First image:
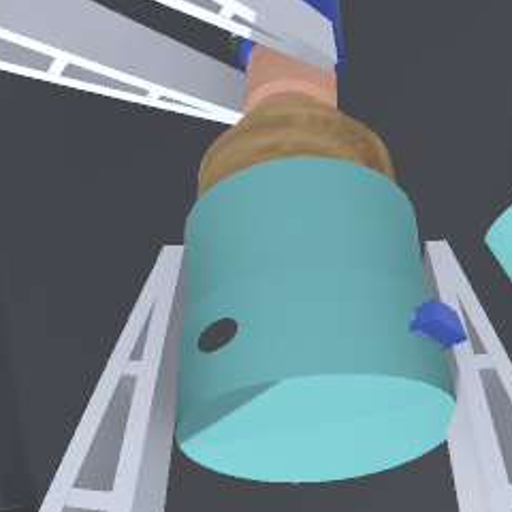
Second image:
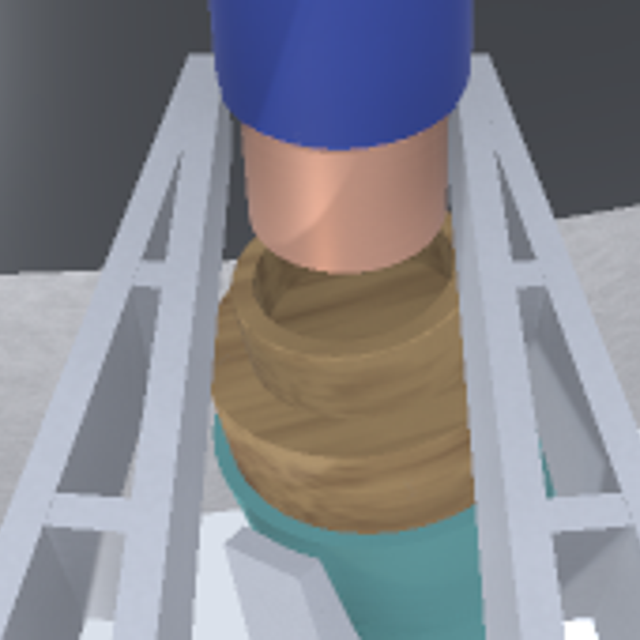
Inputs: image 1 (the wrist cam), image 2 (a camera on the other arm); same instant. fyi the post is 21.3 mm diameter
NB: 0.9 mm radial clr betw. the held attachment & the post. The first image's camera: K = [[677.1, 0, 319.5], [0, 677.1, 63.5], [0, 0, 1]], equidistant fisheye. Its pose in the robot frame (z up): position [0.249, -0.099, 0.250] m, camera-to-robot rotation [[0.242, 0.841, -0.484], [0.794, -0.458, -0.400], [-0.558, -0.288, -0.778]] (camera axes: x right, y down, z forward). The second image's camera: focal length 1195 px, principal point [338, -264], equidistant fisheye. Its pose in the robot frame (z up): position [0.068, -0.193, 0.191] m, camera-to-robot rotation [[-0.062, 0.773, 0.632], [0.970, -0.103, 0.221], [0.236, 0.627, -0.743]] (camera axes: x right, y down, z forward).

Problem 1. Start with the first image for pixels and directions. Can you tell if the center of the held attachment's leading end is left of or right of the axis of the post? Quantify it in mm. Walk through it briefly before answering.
Leading end at [293, 148], post at [290, 118]
Gap along the axis ≈ 8.5 mm
Pushed straight on, it lands at [293, 119]
Its miss has a component of 2.8 px right
Scale that way ≈ 4.48 px/mm
Offset = 2.8 / 4.48 = 0.6 mm
=> 0.6 mm right

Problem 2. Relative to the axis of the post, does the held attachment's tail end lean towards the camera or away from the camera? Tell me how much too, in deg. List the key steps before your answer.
If it were straight, the held attachment would be seen about 50° from end-on
It's seen about 43° from end-on
Its tail end leans 50 - 43 = 7° towards the camera, so its leading end points away from the camera
=> 7 degrees towards

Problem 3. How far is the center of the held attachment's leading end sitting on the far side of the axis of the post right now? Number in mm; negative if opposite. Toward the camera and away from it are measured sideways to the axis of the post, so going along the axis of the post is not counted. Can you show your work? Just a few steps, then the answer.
The first image: leading end at [293, 148], post at [290, 118]
The second image: leading end at [352, 268], post at [347, 217]
Let g be the gap along the axis, d the offset away from the first image's camera, and s the offset to the right in the first image
s ≈ 0.6 mm
In the first image it looks 6.3 mm out along the axis: 0.74 g + 0.68 d = 6.3
In the second image it looks 6.0 mm out along the axis: 0.75 g - 0.4 d - 0.53 s = 6.0
Solving: g = 8.5 mm, d = 0.1 mm
=> 0.1

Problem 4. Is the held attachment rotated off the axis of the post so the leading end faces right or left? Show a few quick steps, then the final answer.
Leading end at [293, 148]
50 mm back along its center line: [311, 353]
If it were straight, that would be at [293, 368]
The difference has a component of 17.2 px right
At about 5.98 px/mm, that's 17.2 / 5.98 = 2.9 mm
Its tail end leans asin(2.9 / 50) = 3° that way, so its leading end points left
=> left

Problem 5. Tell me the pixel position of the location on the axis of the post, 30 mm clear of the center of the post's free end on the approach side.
[289, 232]

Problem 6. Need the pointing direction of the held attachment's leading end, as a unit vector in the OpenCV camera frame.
[-0.09, -0.59, 0.81]

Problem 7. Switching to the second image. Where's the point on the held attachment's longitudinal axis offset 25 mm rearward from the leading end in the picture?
[383, 407]

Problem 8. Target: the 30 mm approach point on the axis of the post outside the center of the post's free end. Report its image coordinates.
[353, 390]

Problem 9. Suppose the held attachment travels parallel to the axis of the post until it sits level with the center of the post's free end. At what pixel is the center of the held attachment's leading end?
[351, 214]

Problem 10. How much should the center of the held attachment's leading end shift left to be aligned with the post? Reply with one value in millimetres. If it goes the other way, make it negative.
0.4
